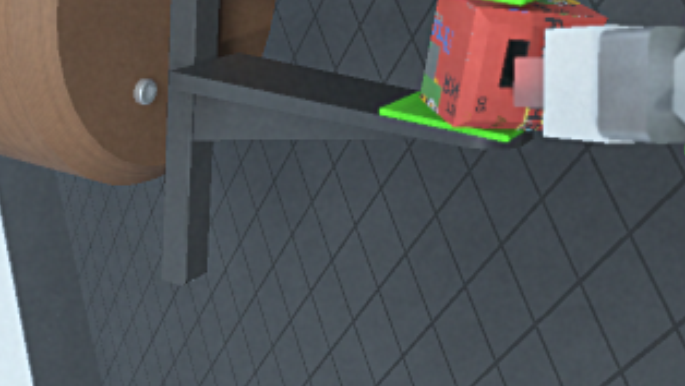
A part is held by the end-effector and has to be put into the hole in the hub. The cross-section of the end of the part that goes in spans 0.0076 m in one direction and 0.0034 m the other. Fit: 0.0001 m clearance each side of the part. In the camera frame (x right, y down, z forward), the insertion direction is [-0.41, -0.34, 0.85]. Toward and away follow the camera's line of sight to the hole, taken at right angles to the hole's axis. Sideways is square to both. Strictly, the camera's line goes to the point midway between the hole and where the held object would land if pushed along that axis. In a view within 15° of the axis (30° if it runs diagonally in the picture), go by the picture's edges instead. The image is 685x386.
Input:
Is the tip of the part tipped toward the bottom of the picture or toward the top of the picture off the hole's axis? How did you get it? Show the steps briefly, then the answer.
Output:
Tip at (523, 82)
30 mm back along its center line: (635, 84)
If it were straight, that would be at (624, 155)
The difference has a component of 63.9 px toward the top of the picture
At about 7.39 px/mm, that's 63.9 / 7.39 = 8.6 mm
Its back end leans asin(8.6 / 30) = 17° that way, so its tip points toward the bottom of the picture
Answer: Down
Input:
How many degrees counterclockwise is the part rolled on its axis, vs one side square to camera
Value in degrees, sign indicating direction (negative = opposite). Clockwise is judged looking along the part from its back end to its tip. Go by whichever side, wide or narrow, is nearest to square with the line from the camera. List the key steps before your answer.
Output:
Across its tip, its midline runs from (522, 106) to (523, 58)
Square to the camera, that would run from (522, 106) to (523, 58)
So it's rolled about 0°
Answer: 0
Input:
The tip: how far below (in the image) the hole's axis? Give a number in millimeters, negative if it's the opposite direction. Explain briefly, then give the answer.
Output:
Tip at (523, 82), hole at (514, 64)
Gap along the axis ≈ 3.8 mm
Pushed straight in, it lands at (512, 74)
Its miss has a component of 10.0 px toward the bottom of the picture
Scale that way ≈ 6.2 px/mm
Offset = 10.0 / 6.2 = 1.6 mm
Answer: 1.6
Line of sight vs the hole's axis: 34°
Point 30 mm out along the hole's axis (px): (612, 132)
